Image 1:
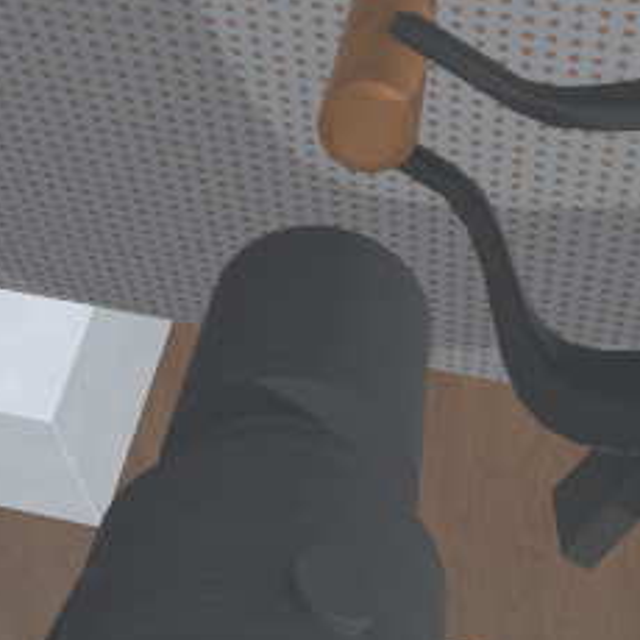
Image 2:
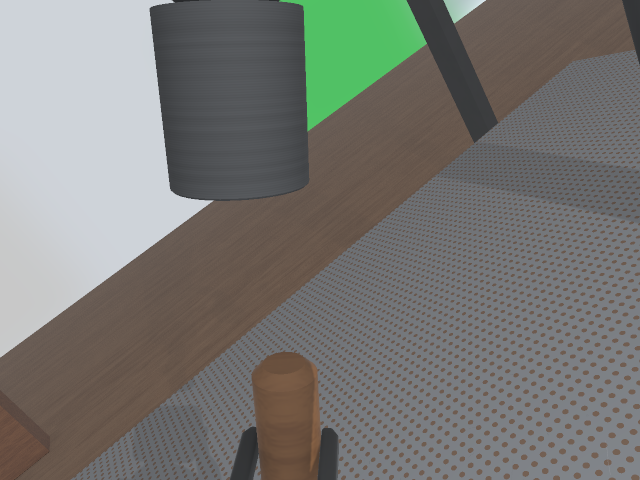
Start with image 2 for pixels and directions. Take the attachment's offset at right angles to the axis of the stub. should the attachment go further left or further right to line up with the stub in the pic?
further right

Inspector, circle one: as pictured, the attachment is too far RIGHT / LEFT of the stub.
Left

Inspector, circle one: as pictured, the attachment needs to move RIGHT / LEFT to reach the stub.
Right
